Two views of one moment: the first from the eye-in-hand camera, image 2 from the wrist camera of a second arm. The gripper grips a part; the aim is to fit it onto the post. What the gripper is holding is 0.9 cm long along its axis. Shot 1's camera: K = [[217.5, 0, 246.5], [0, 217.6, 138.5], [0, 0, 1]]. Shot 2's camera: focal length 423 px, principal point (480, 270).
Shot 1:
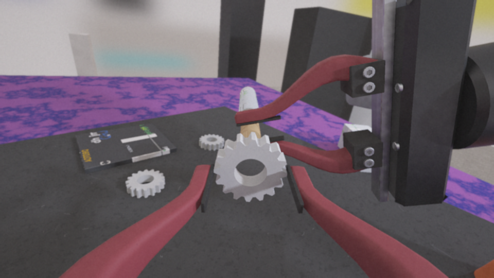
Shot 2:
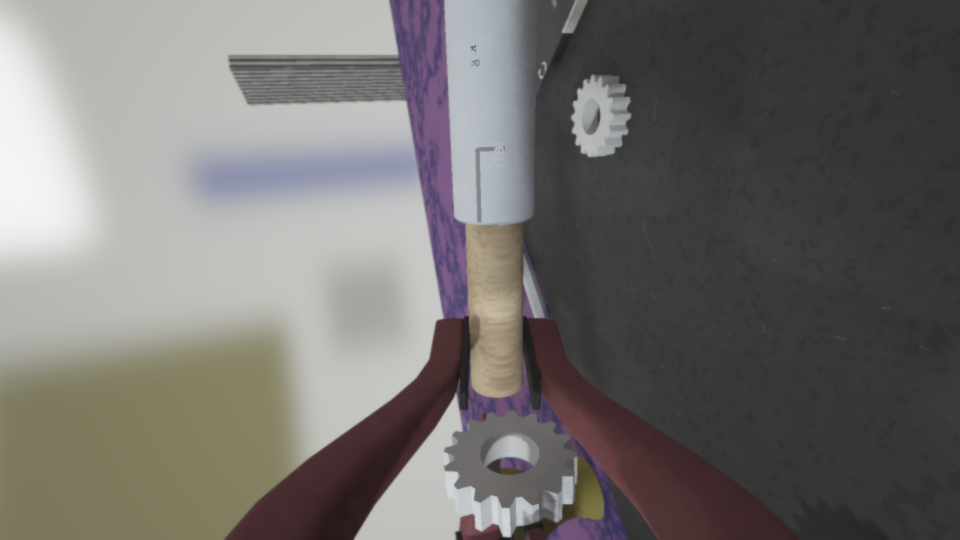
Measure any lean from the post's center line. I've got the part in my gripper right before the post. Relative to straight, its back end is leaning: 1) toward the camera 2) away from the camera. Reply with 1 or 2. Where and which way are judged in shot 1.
2
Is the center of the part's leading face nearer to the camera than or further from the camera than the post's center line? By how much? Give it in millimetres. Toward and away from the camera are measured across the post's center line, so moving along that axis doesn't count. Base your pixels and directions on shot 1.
further, 3.3 mm
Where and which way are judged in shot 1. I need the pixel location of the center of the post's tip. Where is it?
(250, 139)
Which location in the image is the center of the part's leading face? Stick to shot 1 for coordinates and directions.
(250, 163)
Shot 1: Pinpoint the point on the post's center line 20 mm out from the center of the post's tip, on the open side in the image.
(251, 155)
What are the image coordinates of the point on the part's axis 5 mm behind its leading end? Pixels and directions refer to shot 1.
(250, 168)
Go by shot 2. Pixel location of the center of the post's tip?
(497, 382)
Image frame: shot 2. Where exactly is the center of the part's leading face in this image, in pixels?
(509, 452)
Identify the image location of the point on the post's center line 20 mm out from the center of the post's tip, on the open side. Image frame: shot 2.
(498, 446)
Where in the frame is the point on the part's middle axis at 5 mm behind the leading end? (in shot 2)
(509, 466)
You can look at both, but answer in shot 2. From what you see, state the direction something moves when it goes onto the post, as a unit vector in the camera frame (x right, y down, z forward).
[-0.03, -0.95, -0.31]
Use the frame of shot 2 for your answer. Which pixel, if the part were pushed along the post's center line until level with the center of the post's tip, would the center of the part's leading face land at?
(508, 378)
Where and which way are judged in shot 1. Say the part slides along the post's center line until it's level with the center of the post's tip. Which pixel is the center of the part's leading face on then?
(249, 144)
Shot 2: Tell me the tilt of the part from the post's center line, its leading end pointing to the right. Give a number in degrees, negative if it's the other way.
-1.5
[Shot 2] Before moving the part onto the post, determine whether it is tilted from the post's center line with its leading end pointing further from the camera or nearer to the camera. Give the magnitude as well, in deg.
nearer, 0.4 degrees
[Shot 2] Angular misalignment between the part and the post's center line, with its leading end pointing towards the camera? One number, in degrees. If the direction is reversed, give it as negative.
0.4
